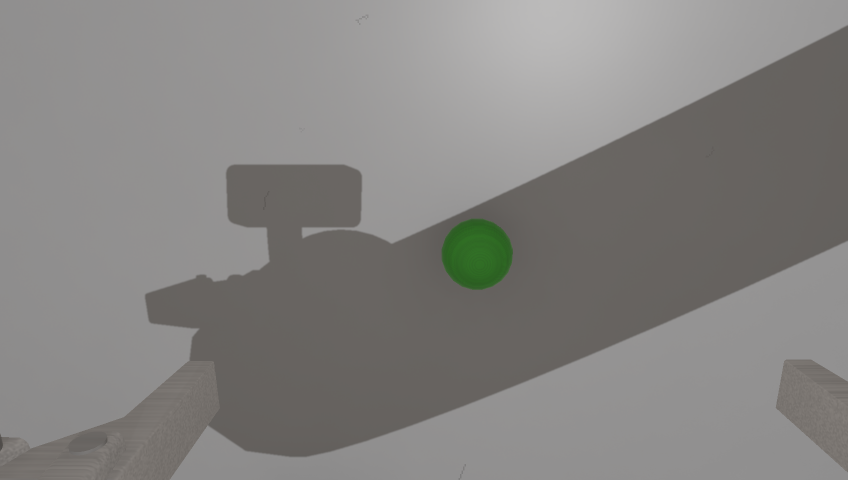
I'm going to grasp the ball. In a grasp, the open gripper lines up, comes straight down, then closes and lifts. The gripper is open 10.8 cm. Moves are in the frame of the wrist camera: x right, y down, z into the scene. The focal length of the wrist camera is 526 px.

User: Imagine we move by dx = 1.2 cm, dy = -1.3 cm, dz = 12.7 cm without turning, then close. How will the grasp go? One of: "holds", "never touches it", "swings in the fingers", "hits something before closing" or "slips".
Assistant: holds

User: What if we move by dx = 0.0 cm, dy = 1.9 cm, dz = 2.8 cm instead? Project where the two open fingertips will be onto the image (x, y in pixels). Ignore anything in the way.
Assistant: [261, 430] and [701, 430]

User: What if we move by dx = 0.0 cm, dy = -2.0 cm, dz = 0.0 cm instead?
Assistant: [216, 283] and [779, 280]

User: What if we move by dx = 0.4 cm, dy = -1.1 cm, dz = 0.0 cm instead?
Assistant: [237, 327] and [800, 325]

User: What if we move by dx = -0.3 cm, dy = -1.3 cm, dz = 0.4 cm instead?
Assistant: [213, 316] and [752, 314]

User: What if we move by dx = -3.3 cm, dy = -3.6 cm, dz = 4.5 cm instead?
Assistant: [163, 211] and [551, 208]
